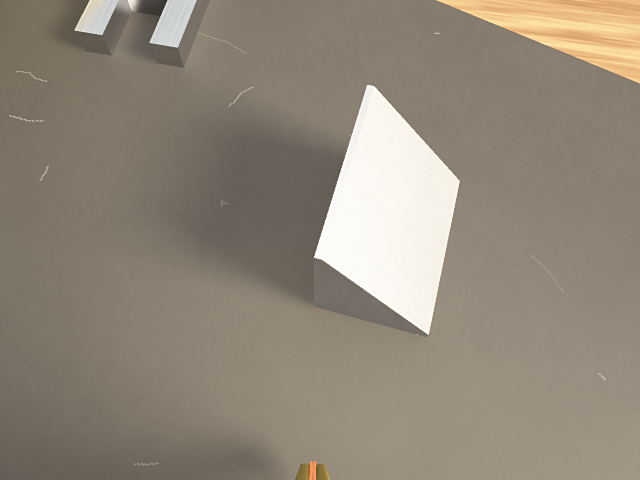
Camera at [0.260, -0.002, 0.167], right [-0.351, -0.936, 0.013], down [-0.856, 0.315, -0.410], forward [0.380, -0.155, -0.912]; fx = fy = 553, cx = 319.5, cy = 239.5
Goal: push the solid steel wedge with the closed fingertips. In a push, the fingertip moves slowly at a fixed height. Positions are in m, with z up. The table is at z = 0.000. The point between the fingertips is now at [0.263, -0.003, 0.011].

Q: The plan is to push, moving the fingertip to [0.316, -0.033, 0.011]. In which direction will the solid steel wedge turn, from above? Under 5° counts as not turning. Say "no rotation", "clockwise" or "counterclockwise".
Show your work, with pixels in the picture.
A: The push goes from [312, 477] to [342, 262].
In the picture, it goes mostly up.
The center of mass is at [378, 219]. Projected to the push's height, it's at [377, 225].
The push's line passes left of the center of mass.
Pushing up, left of the center of mass, turns it clockwise.
Answer: clockwise
